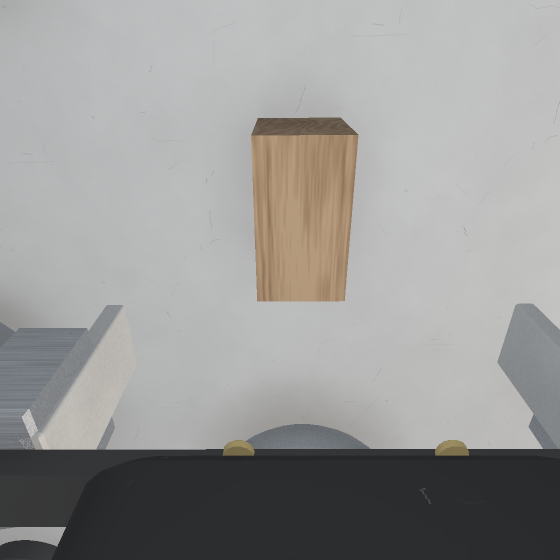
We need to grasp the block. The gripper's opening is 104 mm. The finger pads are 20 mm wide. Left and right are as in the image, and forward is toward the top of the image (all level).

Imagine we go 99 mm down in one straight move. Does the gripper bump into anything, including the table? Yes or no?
No
